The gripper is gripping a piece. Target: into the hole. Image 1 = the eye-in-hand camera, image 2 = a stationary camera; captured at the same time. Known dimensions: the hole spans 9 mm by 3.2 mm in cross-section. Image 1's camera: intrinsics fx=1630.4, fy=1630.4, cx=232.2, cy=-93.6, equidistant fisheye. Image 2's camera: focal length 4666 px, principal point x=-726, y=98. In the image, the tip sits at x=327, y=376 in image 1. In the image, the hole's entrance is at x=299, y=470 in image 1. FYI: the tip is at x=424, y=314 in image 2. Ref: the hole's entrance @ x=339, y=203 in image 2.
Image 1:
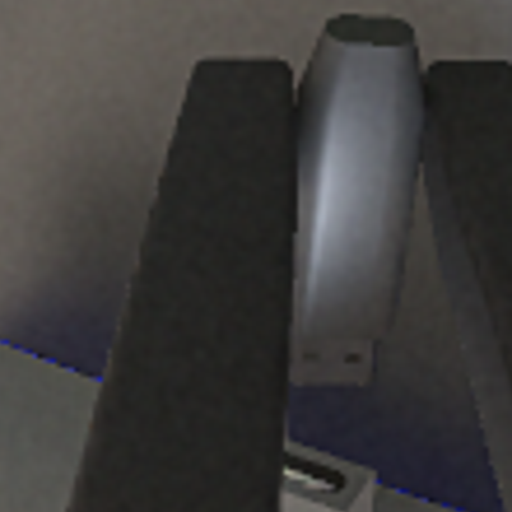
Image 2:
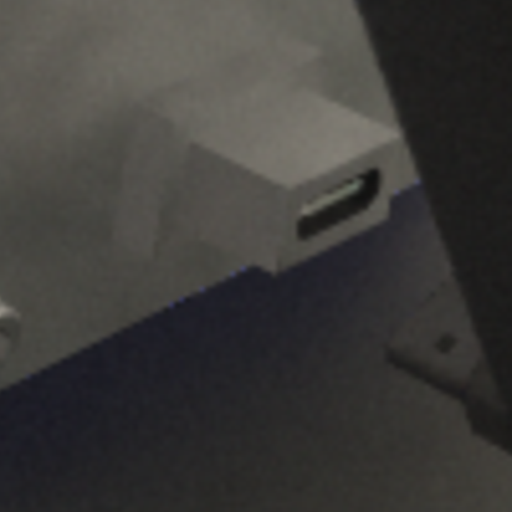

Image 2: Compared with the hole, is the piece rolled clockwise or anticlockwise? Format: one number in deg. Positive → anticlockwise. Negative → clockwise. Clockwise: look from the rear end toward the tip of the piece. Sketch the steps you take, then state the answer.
Across its tip, its midline runs from x=383, y=356 to x=465, y=271
Matched to the hole, that would run from x=383, y=332 to x=465, y=295
So it's rolled about 29° anticlockwise
=> +29

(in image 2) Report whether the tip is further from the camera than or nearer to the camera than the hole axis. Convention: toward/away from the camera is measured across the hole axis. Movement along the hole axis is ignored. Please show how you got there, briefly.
Image 2: tip at x=424, y=314, hole at x=339, y=203
Image 1: tip at x=327, y=376, hole at x=299, y=470
Let g be the gap along the axis, d the offset away from image 2's camera, and s the offset downward in image 2
s ≈ 3.9 mm
In image 2 it looks 7.8 mm out along the axis: 0.89 g + 0.46 d = 7.8
In image 1 it looks 2.0 mm across the axis (right is positive): -0.54 d + 0.84 s = 2.0
Solving: g = 7.5 mm, d = 2.4 mm
=> further

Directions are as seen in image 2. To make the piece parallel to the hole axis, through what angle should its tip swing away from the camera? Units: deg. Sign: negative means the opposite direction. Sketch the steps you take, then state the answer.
If it were straight, the piece would be seen about 64° from end-on
It's seen about 61° from end-on
Its rear end leans 64 - 61 = 3° nearer to the camera, so its tip points further from the camera
=> -3

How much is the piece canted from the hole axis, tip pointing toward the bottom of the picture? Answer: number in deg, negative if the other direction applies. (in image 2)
-2
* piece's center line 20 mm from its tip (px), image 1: x=351, y=190
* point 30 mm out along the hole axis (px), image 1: x=314, y=187
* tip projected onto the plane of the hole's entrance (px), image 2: x=326, y=265
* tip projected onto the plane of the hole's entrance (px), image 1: x=323, y=441

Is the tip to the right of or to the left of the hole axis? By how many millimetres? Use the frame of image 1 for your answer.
2.0 mm right

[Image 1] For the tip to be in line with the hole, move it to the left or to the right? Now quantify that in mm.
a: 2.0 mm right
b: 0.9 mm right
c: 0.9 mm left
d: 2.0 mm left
d

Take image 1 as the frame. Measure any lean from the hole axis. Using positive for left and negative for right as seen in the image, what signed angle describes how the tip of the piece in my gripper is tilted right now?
3°
